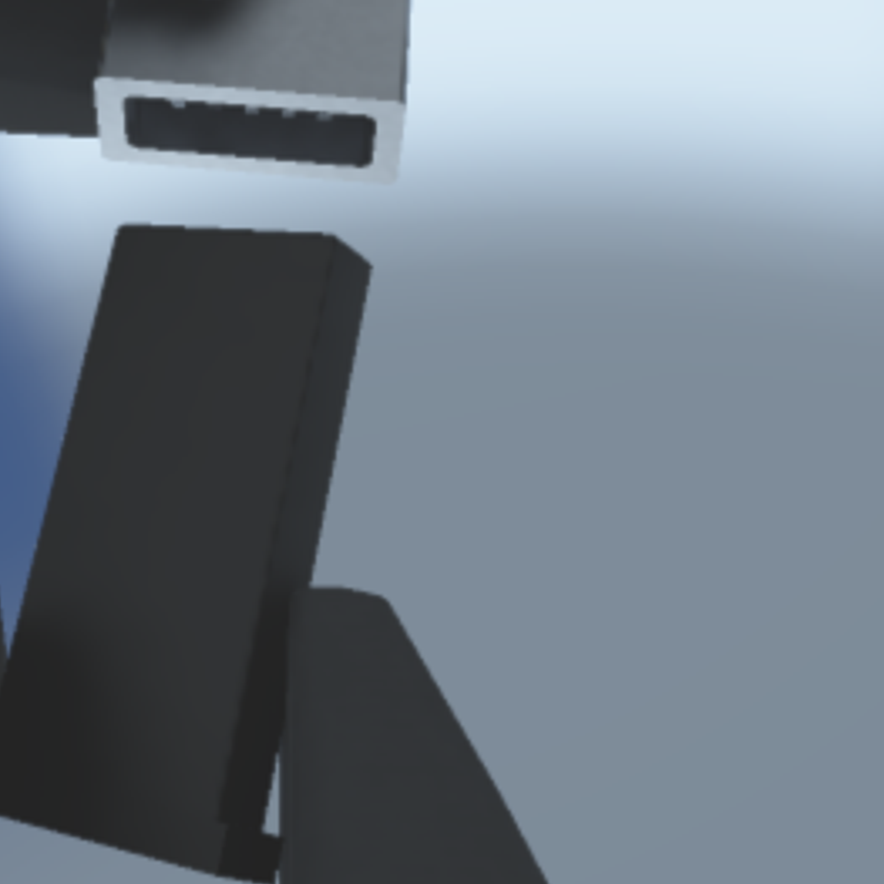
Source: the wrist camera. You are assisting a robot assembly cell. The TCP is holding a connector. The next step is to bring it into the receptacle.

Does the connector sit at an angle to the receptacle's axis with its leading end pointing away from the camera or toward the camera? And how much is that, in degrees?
toward, 15°
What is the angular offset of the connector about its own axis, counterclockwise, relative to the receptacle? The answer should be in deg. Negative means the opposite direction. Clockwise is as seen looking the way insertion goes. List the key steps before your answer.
Across its leading end, its midline runs from x=138, y=235 to x=356, y=247
Matched to the receptacle, that would run from x=118, y=215 to x=370, y=267
So it's rolled about 28° counterclockwise
=> 28
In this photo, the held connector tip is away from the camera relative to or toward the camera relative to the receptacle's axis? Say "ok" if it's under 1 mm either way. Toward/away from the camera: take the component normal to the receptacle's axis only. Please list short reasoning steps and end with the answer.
Leading end at x=243, y=241, receptacle at x=248, y=132
Gap along the axis ≈ 8.0 mm
Pushed straight in, it lands at x=257, y=111
Its miss has a component of 21.5 px toward the camera
Scale that way ≈ 10.55 px/mm
Offset = 21.5 / 10.55 = 2.0 mm
=> toward
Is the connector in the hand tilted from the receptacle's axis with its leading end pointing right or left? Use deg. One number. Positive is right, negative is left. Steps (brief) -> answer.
Leading end at x=243, y=241
20 mm back along its center line: x=150, y=655
If it were straight, that would be at x=199, y=639
The difference has a component of 48.5 px left
At about 22.34 px/mm, that's 48.5 / 22.34 = 2.2 mm
Its back end leans asin(2.2 / 20) = 6° that way, so its leading end points right
=> 6
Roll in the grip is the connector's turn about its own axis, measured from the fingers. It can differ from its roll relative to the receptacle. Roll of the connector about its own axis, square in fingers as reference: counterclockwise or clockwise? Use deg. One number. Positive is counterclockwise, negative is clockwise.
31
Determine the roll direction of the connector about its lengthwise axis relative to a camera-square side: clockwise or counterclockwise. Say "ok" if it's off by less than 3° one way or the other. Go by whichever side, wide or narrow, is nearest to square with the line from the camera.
counterclockwise
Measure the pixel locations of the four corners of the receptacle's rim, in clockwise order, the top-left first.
x=122, y=94, x=377, y=115, x=371, y=168, x=126, y=147
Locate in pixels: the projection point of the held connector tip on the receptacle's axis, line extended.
x=234, y=260
